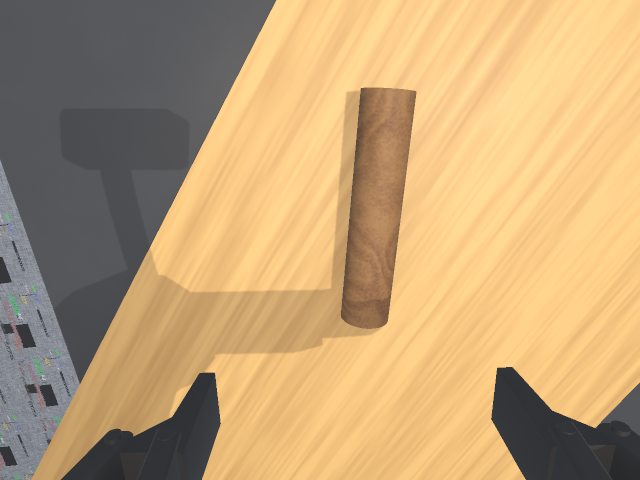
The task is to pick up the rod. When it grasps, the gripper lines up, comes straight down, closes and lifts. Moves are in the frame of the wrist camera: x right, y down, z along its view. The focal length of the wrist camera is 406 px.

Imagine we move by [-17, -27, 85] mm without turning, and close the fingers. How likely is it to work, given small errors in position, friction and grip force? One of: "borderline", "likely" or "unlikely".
likely

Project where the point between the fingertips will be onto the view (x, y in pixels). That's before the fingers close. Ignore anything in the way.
[312, 293]
